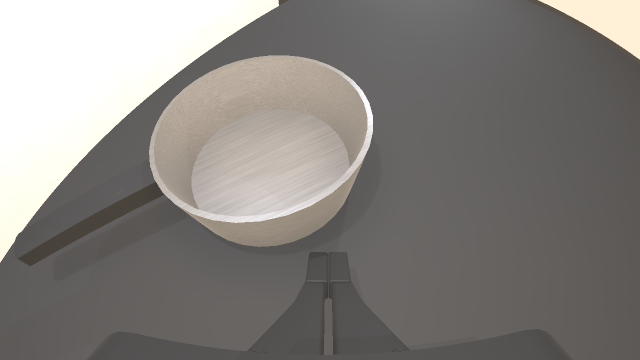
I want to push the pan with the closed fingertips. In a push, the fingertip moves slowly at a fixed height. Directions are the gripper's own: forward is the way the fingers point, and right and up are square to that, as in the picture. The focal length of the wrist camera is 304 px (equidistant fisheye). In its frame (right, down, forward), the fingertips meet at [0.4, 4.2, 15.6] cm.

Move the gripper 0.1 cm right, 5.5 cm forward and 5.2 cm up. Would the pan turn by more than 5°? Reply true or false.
true
